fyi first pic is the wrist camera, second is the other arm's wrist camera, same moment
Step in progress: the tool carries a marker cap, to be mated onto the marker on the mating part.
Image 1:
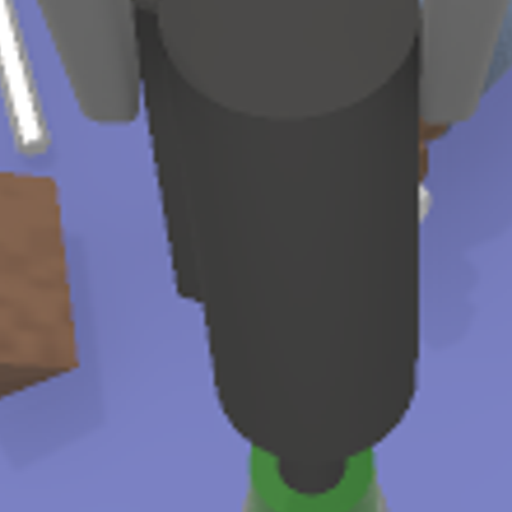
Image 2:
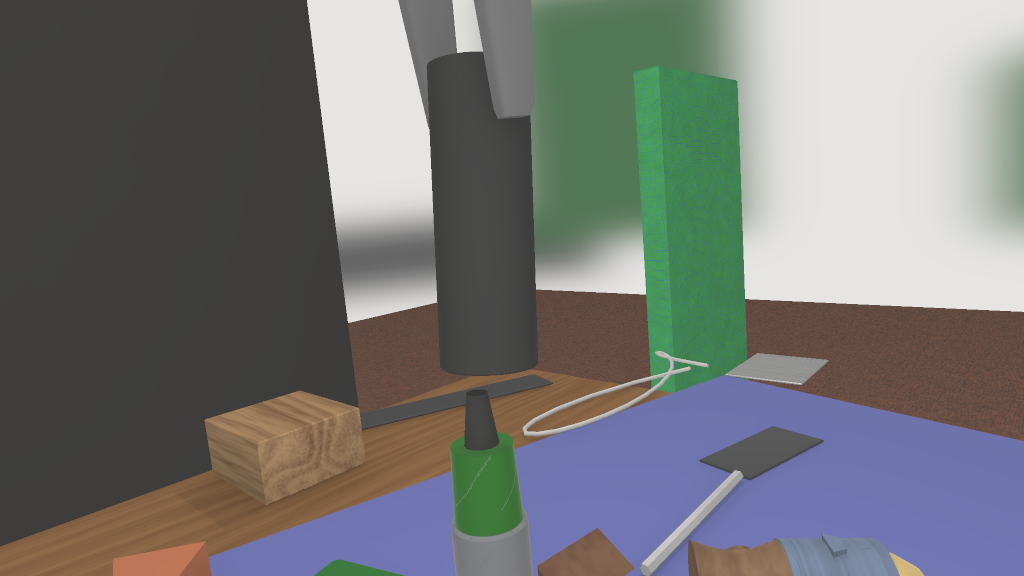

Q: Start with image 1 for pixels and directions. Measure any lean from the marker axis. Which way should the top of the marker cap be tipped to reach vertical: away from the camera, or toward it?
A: toward
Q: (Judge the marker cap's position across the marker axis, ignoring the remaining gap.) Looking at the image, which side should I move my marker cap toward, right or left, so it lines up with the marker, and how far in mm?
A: Left, 0.8 mm
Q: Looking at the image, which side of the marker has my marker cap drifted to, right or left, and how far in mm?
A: Right, 0.8 mm
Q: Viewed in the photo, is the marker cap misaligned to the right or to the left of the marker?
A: Right
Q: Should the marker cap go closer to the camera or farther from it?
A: Closer
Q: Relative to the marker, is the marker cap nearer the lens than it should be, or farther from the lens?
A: Farther
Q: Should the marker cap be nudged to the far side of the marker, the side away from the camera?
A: No
